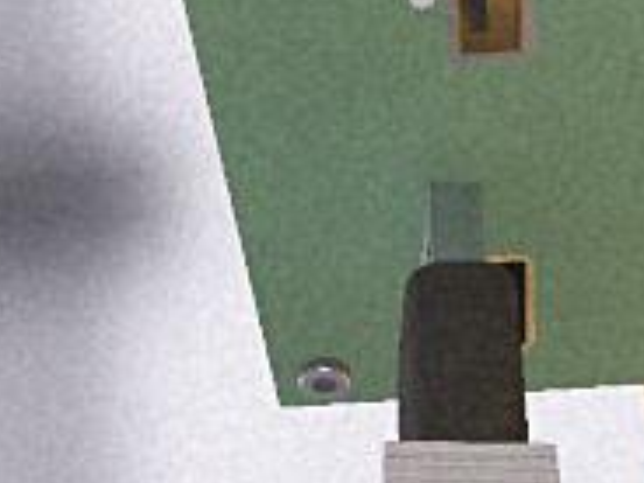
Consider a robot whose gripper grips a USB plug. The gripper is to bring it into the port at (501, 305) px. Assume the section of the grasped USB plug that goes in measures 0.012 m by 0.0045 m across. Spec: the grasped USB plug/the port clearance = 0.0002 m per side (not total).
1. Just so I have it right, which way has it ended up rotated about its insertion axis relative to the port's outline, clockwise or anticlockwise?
Clockwise
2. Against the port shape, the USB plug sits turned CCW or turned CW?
CW
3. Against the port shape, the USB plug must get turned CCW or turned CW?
CCW
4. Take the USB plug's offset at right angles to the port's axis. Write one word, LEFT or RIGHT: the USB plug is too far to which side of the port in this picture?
LEFT
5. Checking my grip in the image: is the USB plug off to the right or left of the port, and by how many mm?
Left, 4.4 mm
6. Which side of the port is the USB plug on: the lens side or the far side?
the lens side
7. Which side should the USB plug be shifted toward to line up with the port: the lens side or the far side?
the far side
